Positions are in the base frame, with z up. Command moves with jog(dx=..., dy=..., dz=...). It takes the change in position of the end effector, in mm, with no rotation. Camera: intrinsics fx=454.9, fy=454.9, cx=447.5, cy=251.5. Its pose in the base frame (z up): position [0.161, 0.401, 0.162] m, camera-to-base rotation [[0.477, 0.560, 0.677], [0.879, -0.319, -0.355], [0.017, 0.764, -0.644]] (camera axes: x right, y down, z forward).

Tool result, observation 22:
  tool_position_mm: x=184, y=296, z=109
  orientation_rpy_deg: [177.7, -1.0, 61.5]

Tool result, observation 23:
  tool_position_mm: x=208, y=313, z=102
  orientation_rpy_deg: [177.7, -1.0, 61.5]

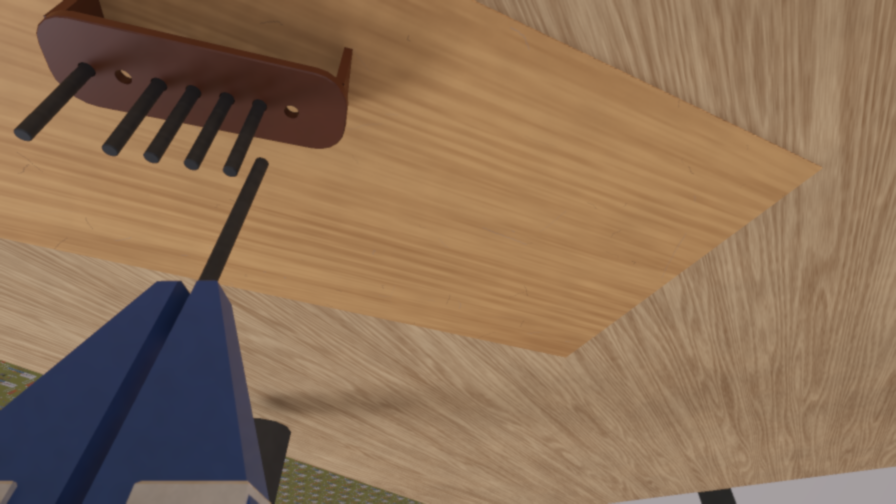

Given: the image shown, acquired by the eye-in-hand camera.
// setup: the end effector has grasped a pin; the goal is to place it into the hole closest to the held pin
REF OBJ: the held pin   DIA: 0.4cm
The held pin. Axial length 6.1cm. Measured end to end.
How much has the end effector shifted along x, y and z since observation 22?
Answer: x=24, y=17, z=-7
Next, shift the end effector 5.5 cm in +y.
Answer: jog(dx=0, dy=55, dz=0)
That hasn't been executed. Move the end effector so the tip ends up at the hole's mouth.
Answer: jog(dx=1, dy=5, dz=-24)
